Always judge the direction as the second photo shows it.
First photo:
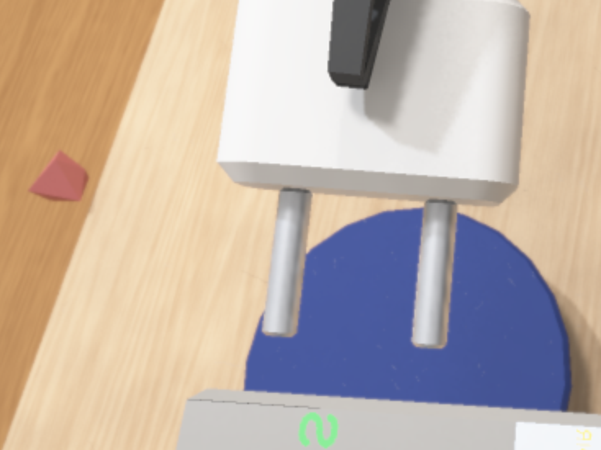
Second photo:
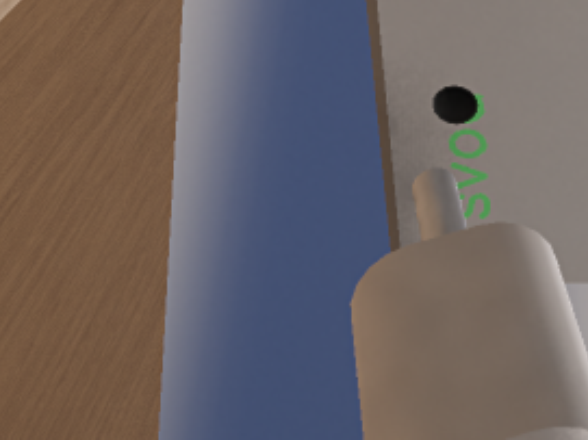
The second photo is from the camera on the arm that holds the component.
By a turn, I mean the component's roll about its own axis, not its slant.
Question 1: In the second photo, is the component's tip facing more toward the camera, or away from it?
away
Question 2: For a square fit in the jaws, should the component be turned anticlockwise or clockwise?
clockwise
